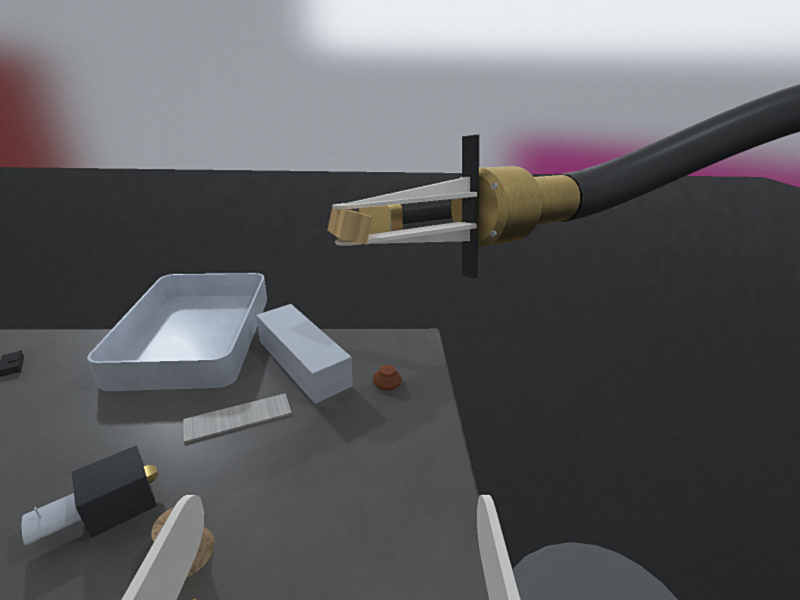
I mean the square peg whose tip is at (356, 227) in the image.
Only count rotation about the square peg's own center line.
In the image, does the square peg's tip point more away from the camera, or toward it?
toward
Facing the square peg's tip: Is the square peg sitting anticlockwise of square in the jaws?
no
